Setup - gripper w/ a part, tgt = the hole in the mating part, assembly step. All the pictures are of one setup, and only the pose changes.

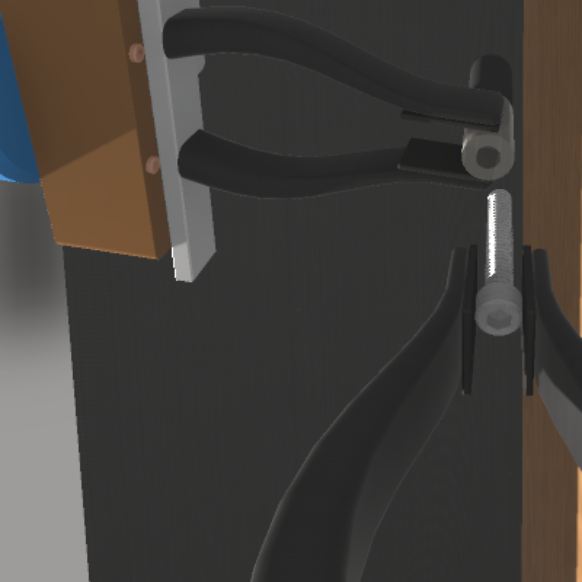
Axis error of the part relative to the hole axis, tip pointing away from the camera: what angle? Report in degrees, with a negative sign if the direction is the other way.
0
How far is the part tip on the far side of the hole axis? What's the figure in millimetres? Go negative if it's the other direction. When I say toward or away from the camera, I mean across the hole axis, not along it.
0.2
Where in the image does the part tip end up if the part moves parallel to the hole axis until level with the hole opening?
x=500, y=158

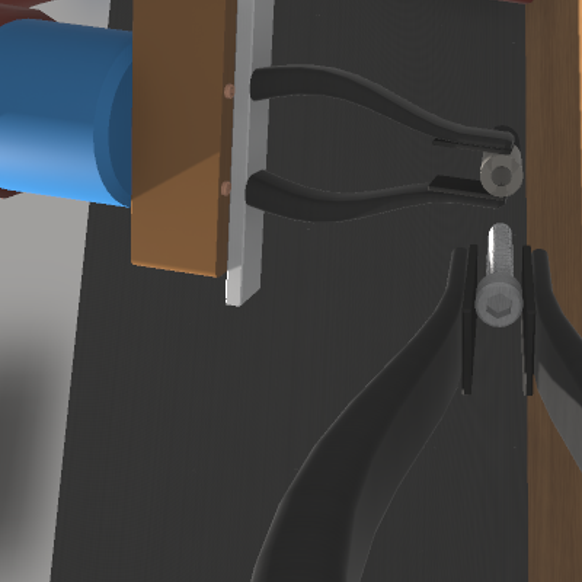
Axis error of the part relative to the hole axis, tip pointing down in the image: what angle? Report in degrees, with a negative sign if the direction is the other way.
0
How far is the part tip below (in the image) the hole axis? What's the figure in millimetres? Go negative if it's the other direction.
0.0
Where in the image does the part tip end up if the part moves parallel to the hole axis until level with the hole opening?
x=501, y=176
